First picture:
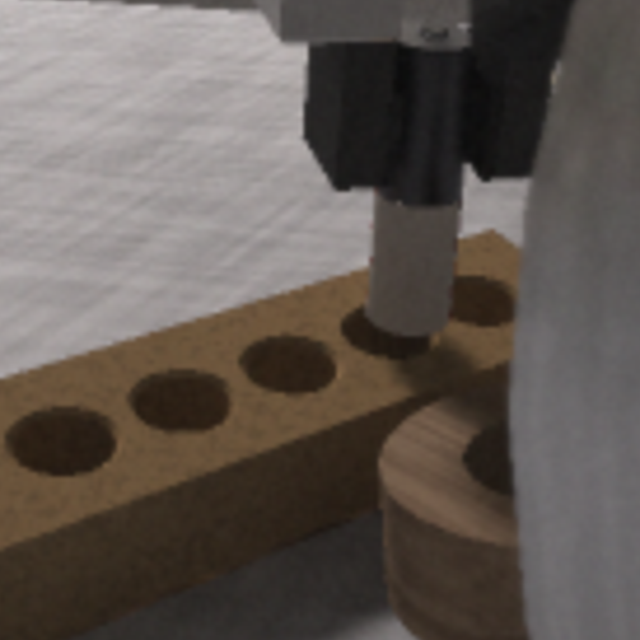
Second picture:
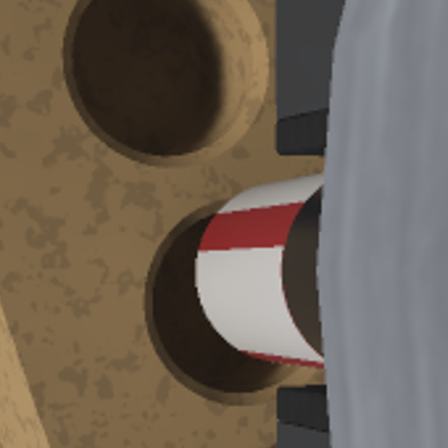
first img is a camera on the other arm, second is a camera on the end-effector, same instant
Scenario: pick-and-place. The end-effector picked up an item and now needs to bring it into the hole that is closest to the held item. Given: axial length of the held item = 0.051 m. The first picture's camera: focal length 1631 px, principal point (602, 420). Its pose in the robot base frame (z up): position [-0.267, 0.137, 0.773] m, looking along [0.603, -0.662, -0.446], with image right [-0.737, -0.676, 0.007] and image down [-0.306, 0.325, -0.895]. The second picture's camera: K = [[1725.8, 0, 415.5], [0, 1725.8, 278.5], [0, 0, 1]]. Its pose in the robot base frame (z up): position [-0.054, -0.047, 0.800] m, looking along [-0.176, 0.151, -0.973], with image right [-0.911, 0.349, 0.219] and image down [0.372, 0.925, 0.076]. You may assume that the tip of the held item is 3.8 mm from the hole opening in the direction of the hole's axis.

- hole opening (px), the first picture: (389, 330)
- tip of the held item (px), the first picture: (408, 316)
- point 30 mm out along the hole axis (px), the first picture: (406, 176)
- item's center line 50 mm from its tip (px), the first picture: (432, 34)
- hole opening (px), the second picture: (245, 301)
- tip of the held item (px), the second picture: (282, 272)
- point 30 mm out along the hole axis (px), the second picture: (399, 308)
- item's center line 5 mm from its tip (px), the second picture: (301, 271)
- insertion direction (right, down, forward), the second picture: [-0.42, 0.00, 0.91]
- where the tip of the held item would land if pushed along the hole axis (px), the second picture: (266, 272)
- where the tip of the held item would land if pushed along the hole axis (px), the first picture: (406, 335)
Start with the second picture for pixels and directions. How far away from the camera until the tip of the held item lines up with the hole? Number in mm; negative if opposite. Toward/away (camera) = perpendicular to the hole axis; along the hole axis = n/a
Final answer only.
-1.7
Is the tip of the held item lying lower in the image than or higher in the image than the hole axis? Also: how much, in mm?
higher, 2.4 mm
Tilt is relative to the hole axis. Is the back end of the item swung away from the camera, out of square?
No
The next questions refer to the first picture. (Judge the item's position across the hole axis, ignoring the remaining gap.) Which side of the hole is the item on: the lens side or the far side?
the lens side
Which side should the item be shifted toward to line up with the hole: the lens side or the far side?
the far side
